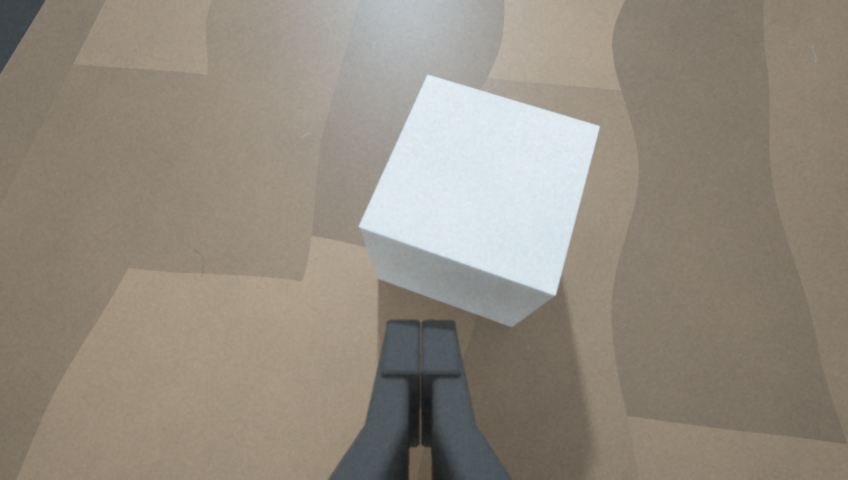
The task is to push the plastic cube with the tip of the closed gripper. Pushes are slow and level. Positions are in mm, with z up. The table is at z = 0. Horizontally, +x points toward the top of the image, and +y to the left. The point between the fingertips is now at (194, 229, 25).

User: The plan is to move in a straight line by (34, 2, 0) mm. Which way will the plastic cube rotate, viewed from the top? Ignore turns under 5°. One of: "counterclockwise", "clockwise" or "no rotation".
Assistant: clockwise

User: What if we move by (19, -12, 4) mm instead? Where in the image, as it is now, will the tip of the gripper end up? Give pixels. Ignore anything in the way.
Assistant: (470, 276)

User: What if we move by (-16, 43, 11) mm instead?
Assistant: (217, 429)

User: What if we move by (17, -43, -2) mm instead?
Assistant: (579, 291)

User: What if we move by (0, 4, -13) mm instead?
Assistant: (407, 360)
